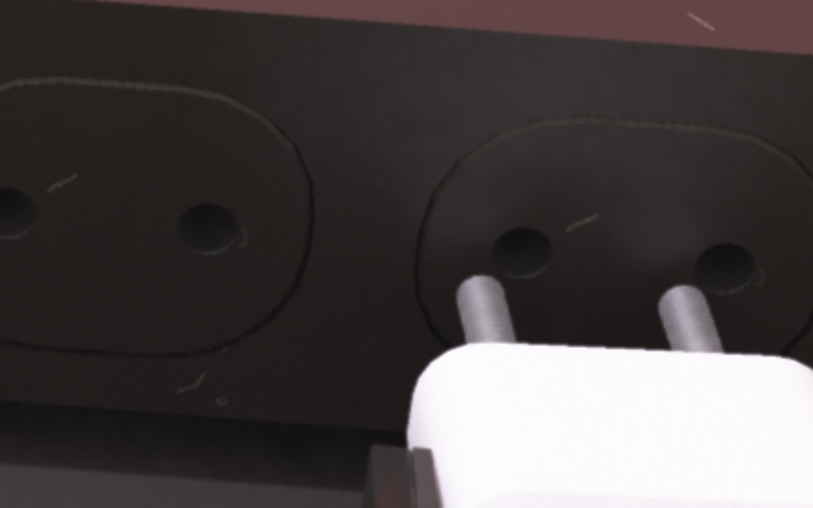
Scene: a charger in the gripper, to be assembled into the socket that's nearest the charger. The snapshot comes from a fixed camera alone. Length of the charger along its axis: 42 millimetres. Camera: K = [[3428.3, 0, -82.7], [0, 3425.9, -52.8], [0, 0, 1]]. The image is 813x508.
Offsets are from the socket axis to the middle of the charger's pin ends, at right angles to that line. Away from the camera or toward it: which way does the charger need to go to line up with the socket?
toward
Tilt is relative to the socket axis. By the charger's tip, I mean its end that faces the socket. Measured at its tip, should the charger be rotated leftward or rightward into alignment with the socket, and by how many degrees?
Rightward, 3°
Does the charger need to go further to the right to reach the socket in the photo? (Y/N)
Y
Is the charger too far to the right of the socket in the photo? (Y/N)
N
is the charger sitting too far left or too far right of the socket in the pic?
too far left
